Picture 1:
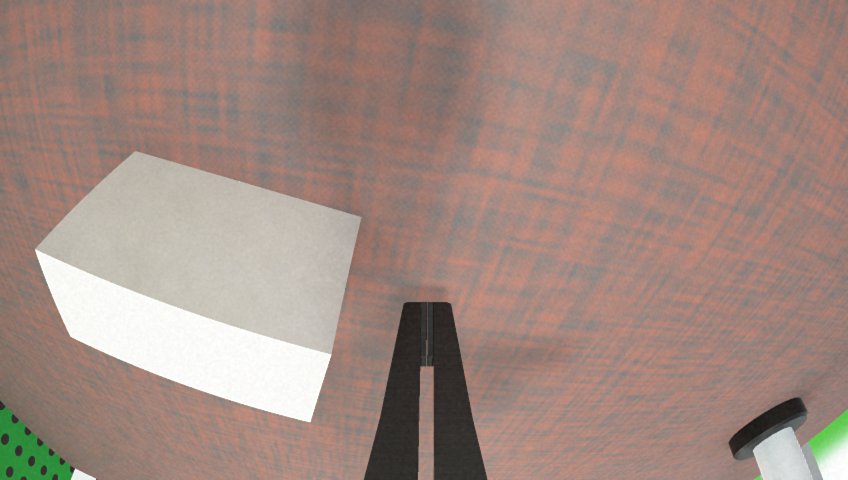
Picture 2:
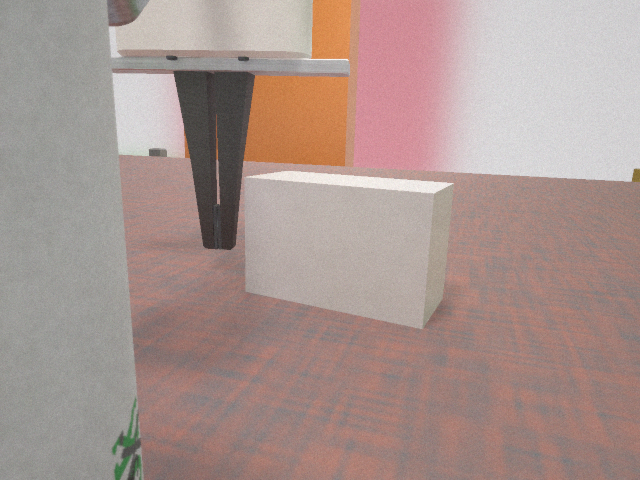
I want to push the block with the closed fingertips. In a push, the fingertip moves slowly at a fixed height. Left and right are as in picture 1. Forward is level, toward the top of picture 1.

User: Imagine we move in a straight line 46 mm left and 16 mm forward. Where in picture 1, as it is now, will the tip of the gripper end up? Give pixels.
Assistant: (285, 269)

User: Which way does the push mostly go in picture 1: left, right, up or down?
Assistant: left

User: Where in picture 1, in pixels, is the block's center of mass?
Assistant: (205, 278)

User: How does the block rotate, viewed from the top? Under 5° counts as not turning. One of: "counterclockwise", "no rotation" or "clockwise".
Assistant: no rotation

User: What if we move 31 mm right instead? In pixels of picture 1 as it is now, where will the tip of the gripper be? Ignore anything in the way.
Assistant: (518, 305)

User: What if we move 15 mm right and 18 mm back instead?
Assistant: (468, 339)
